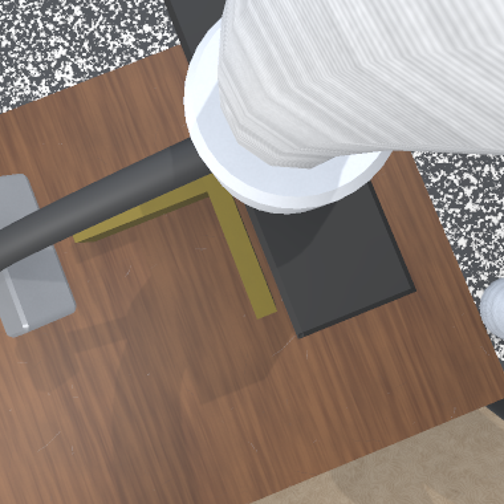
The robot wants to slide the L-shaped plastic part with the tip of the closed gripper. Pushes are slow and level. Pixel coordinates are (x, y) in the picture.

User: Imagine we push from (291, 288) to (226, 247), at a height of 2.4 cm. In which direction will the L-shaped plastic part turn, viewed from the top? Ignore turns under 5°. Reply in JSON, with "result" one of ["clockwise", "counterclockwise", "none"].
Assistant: {"result": "clockwise"}
